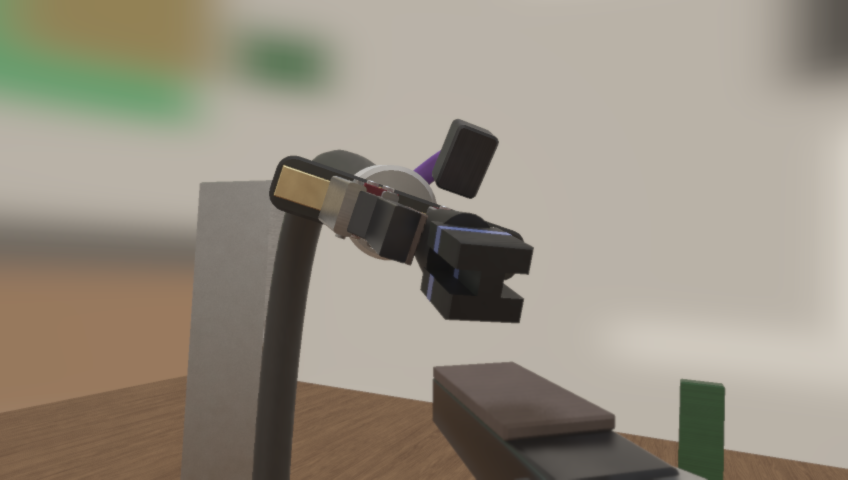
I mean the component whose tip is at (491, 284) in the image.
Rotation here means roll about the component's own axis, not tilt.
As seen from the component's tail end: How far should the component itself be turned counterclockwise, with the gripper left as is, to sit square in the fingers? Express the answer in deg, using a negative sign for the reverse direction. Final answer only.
11.8
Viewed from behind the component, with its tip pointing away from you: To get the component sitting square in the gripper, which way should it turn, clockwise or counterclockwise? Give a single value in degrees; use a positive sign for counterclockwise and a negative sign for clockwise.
11.8
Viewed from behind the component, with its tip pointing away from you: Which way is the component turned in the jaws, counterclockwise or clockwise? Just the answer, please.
clockwise
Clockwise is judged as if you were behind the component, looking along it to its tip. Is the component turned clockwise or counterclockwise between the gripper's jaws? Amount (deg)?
clockwise, 11.8°
